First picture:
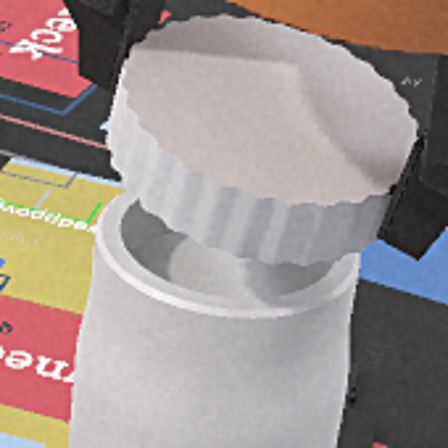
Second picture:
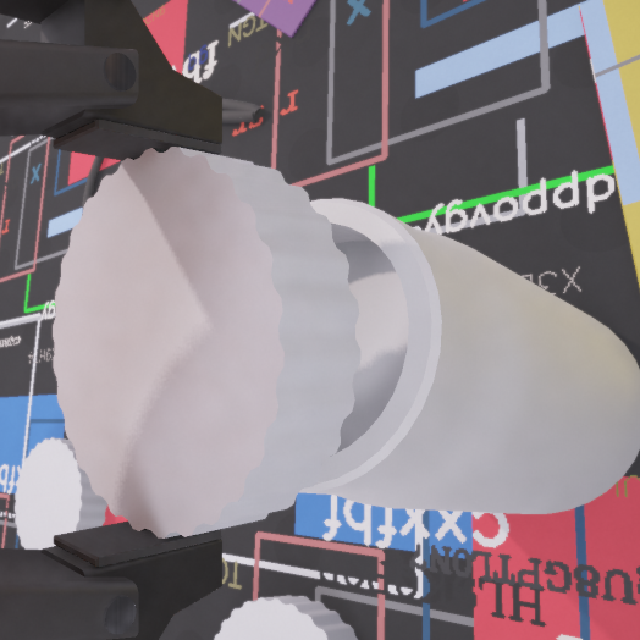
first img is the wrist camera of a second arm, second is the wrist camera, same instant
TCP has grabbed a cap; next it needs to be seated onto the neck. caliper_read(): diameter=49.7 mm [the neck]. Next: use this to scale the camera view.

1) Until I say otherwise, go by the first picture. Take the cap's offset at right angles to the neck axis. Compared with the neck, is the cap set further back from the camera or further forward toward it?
Further forward
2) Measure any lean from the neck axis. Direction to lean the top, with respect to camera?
Away from the camera.
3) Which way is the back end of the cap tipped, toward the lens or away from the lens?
Toward the lens
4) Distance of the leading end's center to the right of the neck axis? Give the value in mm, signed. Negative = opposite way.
2.6
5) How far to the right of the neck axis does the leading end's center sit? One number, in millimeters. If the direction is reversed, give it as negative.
2.6
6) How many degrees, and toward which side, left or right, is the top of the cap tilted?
8 degrees, right
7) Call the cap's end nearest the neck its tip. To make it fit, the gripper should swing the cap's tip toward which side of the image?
Right
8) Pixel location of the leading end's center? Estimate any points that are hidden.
(253, 162)
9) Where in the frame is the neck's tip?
(228, 236)
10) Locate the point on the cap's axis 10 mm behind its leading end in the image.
(267, 118)
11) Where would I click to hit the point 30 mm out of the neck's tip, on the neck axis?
(248, 93)
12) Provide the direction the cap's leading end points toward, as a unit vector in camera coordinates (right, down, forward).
[-0.22, 0.77, 0.60]
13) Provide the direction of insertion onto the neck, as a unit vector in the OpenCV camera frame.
[-0.10, 0.87, 0.48]
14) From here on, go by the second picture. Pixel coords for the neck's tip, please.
(295, 340)
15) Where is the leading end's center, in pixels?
(213, 341)
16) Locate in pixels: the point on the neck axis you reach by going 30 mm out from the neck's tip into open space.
(162, 302)
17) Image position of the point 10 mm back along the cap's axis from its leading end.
(161, 341)
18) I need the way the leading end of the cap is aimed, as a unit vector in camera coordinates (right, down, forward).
[0.81, 0.00, 0.59]
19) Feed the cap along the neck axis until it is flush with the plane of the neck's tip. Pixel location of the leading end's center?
(286, 359)
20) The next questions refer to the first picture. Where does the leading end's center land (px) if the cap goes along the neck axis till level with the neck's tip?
(241, 245)
